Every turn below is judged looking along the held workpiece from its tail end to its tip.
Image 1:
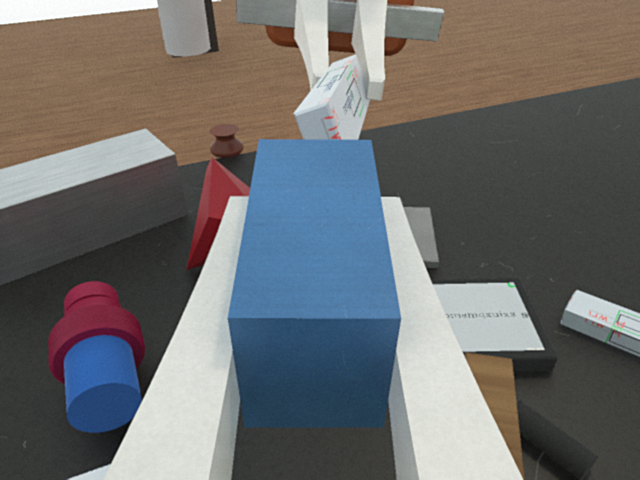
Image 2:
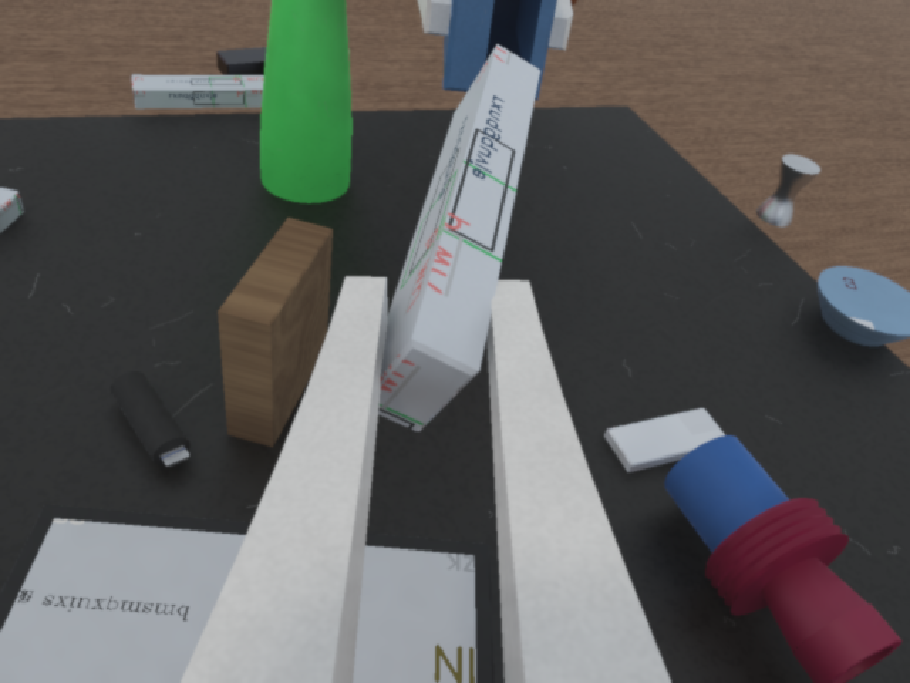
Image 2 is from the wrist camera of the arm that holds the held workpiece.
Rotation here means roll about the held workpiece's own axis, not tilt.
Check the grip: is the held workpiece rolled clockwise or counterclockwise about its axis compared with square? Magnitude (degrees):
clockwise, 26°
